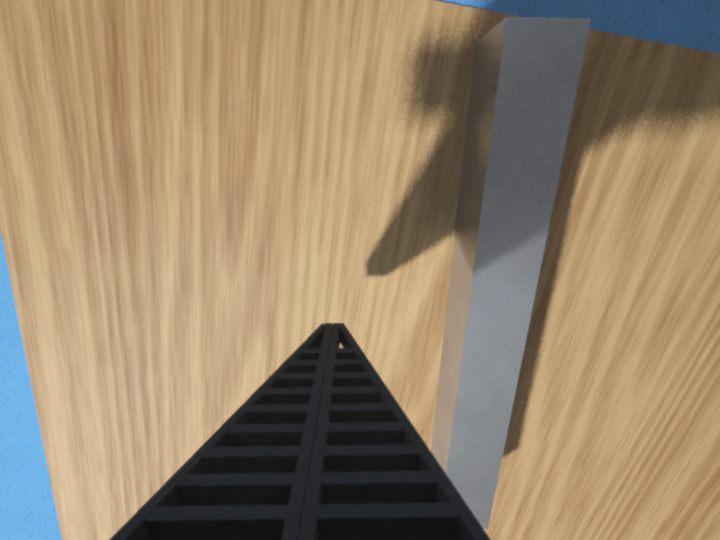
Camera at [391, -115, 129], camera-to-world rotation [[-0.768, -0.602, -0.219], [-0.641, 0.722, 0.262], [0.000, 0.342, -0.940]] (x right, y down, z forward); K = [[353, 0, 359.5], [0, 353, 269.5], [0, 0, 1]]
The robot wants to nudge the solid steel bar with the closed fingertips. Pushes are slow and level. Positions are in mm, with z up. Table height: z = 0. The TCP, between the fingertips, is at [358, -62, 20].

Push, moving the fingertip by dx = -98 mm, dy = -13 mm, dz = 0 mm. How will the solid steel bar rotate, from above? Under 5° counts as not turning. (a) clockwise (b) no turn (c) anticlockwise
c
